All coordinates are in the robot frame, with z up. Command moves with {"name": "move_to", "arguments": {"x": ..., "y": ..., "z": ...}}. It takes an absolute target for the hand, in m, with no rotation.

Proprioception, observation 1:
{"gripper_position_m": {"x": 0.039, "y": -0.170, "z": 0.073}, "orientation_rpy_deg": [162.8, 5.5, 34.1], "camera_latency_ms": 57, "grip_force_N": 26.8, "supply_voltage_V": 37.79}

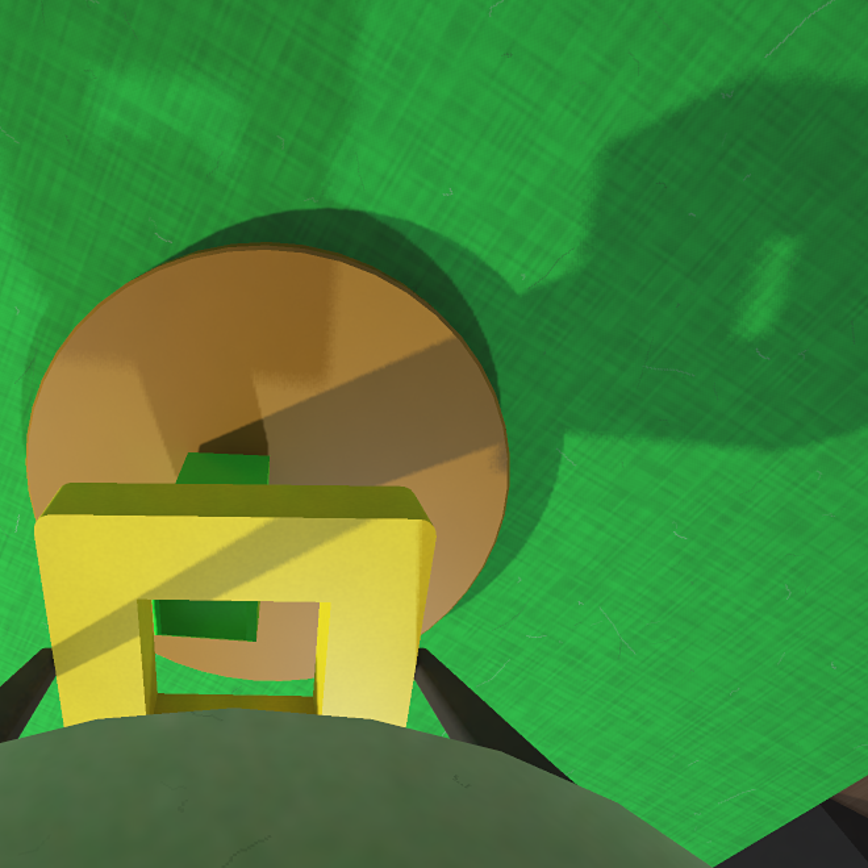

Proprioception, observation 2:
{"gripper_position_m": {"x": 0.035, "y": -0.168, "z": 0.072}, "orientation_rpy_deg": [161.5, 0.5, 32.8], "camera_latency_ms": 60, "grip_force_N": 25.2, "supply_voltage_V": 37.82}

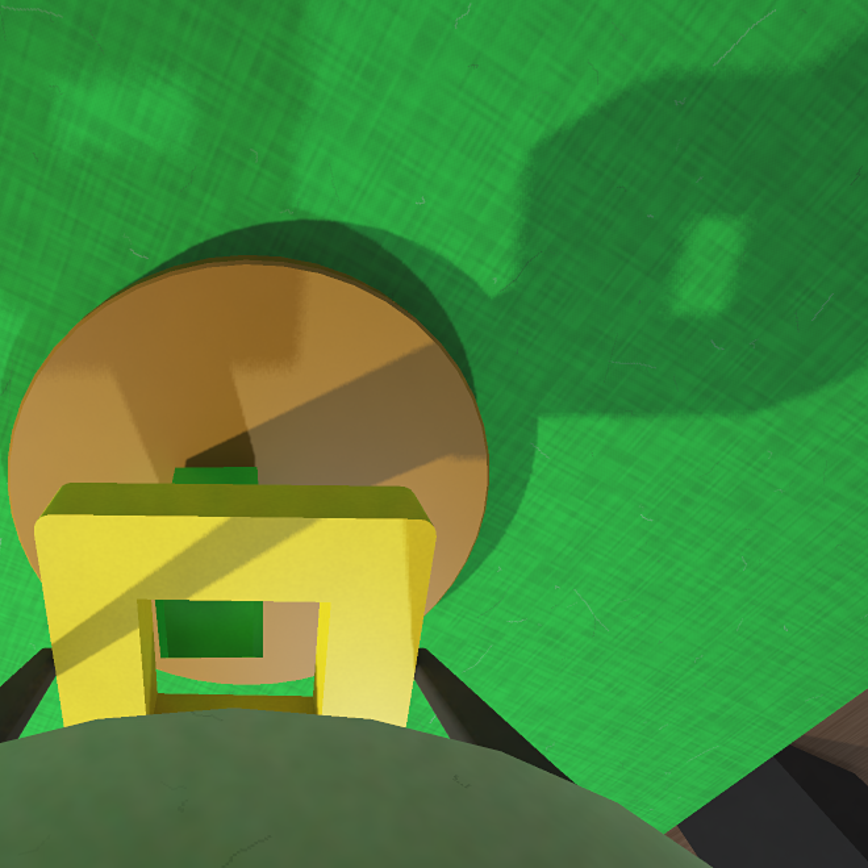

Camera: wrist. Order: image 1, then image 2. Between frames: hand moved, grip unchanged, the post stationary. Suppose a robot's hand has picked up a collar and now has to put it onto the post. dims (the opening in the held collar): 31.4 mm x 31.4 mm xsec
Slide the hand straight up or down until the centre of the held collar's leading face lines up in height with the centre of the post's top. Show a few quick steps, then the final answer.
Now at {"x": 0.035, "y": -0.168, "z": 0.072}
Move by {"x": 0.000, "y": 0.000, "z": -0.004}
x: 0.035 + 0.000 = 0.035
y: -0.168 + 0.000 = -0.168
z: 0.072 - 0.004 = 0.068
Answer: {"name": "move_to", "arguments": {"x": 0.035, "y": -0.168, "z": 0.068}}

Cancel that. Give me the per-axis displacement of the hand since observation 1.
{"x": -0.004, "y": 0.002, "z": -0.001}

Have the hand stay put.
{"name": "move_to", "arguments": {"x": 0.035, "y": -0.168, "z": 0.072}}

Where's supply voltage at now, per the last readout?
37.82 V
